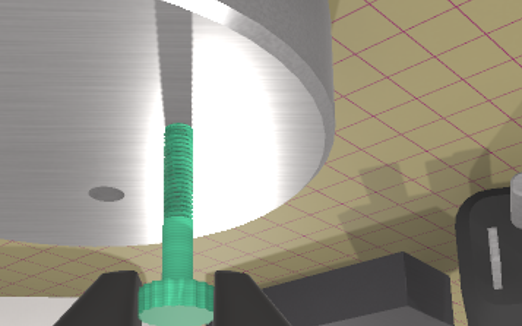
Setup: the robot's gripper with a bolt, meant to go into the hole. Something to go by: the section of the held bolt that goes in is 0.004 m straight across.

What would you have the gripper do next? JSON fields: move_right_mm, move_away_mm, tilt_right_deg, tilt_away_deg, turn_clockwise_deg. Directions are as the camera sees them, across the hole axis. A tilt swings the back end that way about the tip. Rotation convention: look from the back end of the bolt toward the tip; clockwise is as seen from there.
{"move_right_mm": -9.7, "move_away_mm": 22.3, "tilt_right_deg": -1, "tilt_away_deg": 0, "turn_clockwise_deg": 0}
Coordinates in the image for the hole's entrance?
(106, 194)
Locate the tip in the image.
(178, 129)
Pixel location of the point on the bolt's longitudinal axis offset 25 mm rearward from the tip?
(177, 309)
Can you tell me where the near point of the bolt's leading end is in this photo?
(179, 122)
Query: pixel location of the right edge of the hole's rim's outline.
(124, 195)
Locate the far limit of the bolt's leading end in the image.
(177, 137)
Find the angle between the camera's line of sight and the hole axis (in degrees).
65.5 degrees
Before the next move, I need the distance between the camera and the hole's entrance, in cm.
13.6 cm
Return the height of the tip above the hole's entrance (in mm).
0.2 mm
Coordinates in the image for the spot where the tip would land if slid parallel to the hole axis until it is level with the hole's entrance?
(178, 128)
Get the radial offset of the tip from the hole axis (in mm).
24.4 mm
